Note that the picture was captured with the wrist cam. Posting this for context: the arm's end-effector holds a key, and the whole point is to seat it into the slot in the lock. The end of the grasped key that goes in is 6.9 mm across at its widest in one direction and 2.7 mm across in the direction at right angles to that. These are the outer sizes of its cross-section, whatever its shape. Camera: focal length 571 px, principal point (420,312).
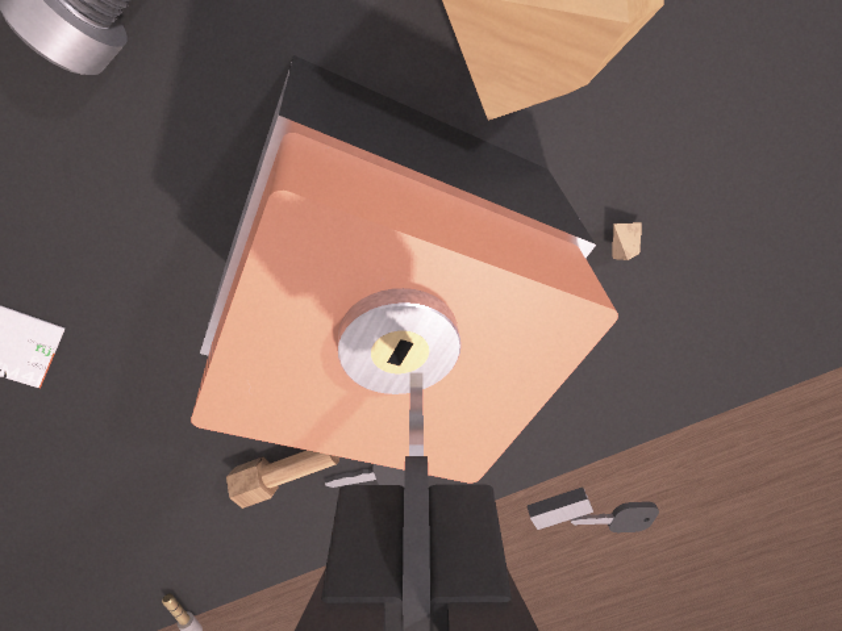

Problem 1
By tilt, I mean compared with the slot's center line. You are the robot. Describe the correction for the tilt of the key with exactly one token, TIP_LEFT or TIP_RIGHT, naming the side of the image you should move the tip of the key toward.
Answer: TIP_LEFT
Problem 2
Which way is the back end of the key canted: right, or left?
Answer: It's canted left.
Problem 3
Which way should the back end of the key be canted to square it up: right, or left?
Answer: It should be canted right.
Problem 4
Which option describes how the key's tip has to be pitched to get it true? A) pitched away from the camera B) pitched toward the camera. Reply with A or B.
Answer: A
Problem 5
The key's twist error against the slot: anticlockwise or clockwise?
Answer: The twist error is anticlockwise.
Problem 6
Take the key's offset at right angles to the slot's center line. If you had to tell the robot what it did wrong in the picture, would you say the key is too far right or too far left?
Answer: I'd say it's too far right.
